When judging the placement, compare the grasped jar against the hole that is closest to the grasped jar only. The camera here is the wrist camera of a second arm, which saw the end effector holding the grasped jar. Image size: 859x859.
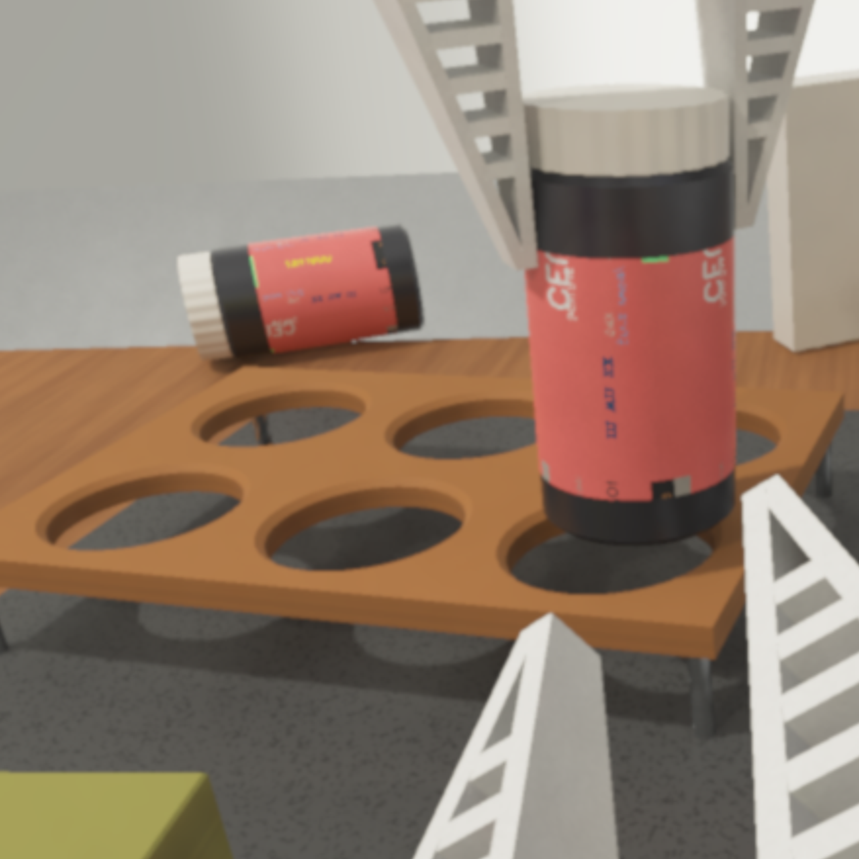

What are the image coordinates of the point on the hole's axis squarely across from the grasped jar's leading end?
[606, 509]

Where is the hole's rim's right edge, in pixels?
[713, 528]

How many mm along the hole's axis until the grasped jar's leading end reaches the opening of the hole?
8.1 mm

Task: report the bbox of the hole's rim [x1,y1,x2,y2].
[504, 495, 713, 590]

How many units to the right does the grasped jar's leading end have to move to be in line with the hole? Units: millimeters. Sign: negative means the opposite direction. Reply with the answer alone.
-7.8

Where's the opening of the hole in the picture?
[609, 539]

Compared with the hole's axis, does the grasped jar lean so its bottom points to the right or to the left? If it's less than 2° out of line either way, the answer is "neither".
Left

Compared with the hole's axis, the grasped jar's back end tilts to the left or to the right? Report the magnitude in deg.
3° right

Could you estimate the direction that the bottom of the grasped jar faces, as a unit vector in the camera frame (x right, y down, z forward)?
[0.01, 0.89, 0.45]

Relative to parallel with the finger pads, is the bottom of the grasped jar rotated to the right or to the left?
Left

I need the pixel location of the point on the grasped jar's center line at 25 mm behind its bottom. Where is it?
[635, 407]

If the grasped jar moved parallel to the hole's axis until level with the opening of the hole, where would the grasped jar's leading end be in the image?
[642, 539]

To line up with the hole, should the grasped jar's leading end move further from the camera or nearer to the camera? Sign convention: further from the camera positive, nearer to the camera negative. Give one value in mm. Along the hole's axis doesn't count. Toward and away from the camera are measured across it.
1.5
